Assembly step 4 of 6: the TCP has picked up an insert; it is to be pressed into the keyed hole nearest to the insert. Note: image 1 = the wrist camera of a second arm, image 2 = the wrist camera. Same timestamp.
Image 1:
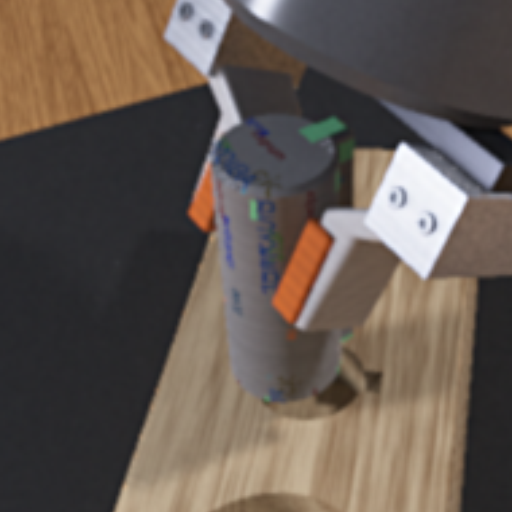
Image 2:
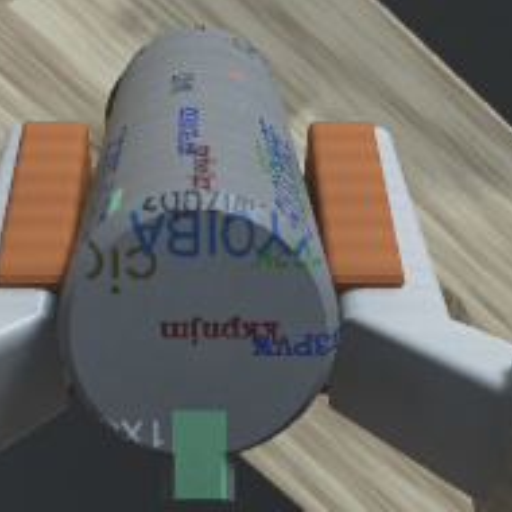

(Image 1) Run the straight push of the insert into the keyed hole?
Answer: Not yet. Swing the insert's back end 3.8° left and 3.6° to the far side, pivoting on its leading end. Turn it 43.4° clockwise, as seen from its back end. Shift the insert 5 mm right and 1 mm to the far side. Then slide it straight in.
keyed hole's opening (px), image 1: x=310, y=378
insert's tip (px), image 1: x=286, y=362
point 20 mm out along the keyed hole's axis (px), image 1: x=302, y=315
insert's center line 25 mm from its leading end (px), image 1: x=281, y=284
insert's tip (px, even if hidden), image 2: x=198, y=104
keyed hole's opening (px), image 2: x=183, y=120
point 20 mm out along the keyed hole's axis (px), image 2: x=193, y=166
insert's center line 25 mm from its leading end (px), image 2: x=198, y=169
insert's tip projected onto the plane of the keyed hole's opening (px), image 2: x=194, y=91
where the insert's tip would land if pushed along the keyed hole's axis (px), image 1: x=289, y=384
